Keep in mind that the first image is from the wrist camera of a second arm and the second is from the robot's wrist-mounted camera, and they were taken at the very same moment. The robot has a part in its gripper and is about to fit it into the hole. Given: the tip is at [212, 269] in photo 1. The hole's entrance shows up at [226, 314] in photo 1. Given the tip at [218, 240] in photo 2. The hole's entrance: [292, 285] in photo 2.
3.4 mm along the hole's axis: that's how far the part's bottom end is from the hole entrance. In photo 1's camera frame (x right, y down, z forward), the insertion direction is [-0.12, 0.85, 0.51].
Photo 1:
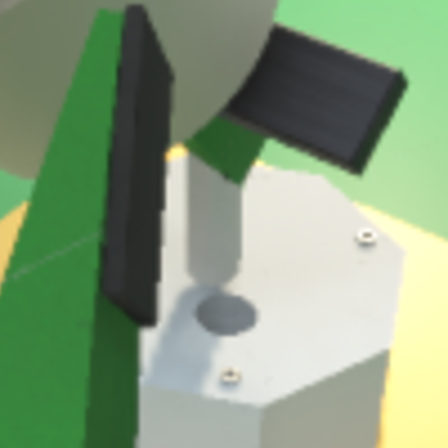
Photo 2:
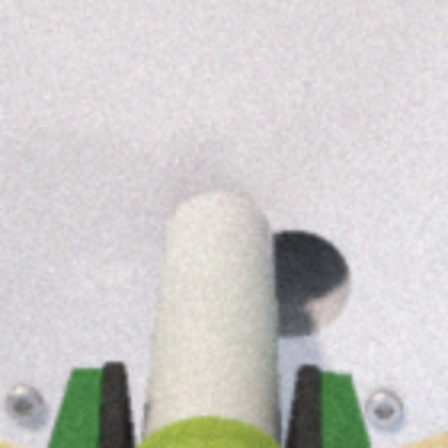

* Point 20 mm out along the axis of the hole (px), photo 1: [231, 236]
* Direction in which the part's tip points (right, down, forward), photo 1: [-0.10, 0.84, 0.53]
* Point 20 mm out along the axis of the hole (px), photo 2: [300, 370]
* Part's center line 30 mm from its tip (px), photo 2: [213, 385]
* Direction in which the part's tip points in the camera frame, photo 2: [0.02, -0.53, 0.85]
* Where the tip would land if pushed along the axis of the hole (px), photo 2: [218, 228]
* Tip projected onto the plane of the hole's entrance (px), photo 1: [212, 282]
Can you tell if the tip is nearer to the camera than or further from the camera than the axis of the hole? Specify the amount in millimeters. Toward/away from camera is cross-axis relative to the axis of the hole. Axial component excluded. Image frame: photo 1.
Further, 9.7 mm
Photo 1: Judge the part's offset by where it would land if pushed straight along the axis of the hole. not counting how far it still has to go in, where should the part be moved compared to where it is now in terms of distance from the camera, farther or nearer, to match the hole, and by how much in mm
nearer, 9.7 mm
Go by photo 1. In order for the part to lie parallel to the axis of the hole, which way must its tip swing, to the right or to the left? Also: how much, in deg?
Left, 1.6°
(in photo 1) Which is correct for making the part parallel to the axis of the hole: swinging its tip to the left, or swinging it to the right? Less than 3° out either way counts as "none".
none
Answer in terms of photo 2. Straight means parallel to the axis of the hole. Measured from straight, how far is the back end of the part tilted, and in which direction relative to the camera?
2.0°, away from the camera
